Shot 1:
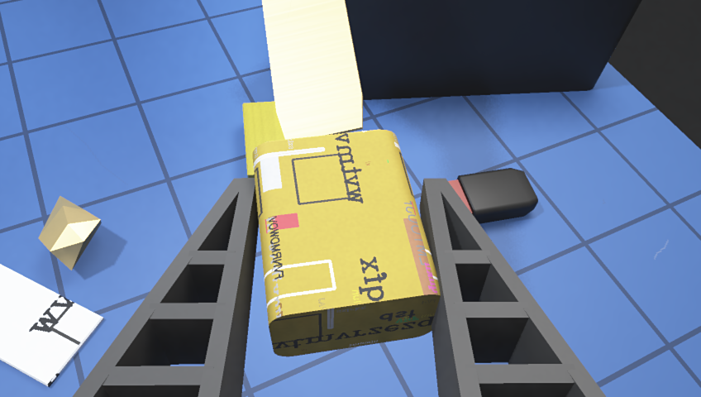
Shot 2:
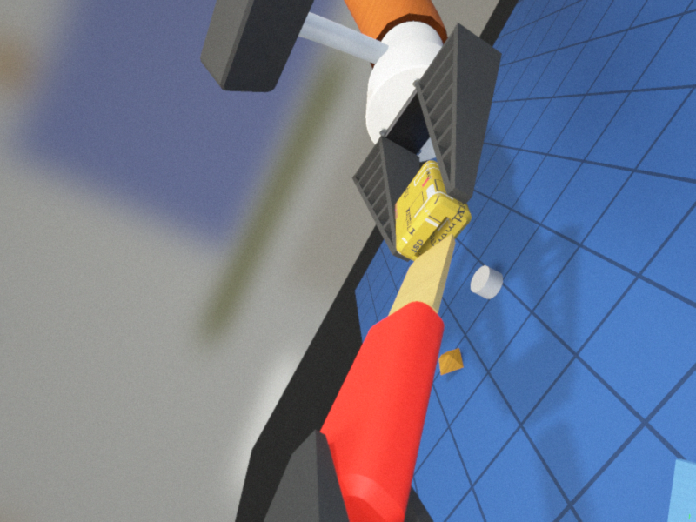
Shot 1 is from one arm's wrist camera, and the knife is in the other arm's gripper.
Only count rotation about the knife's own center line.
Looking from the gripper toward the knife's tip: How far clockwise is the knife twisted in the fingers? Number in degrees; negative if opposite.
8.7
